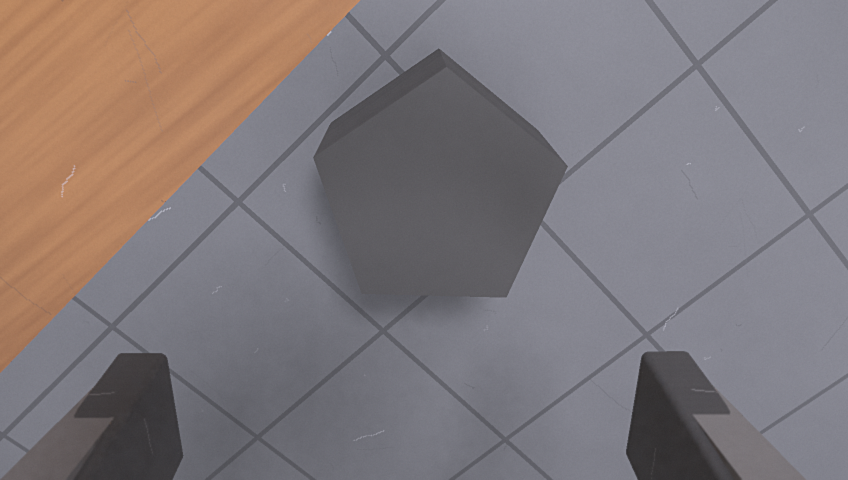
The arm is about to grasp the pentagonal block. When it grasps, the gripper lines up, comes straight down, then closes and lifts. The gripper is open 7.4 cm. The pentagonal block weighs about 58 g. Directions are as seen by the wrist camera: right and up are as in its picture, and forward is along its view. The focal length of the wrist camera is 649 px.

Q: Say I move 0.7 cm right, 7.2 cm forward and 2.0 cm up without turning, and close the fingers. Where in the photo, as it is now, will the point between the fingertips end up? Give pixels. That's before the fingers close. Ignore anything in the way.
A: (437, 265)

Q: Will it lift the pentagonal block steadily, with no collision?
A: Yes.

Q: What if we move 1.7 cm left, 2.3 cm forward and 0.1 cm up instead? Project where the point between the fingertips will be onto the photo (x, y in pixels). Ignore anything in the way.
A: (322, 368)

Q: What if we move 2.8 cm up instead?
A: (406, 231)

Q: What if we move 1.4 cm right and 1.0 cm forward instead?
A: (487, 391)

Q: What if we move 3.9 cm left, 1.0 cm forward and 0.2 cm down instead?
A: (185, 403)
